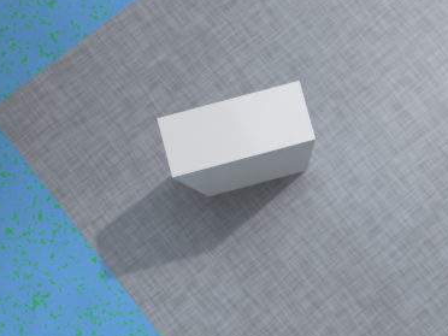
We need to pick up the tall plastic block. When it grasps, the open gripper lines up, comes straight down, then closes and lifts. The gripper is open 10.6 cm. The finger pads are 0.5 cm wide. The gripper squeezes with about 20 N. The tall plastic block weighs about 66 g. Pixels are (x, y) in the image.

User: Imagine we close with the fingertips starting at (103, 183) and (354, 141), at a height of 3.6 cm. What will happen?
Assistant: It's held firmly, and lifts cleanly.
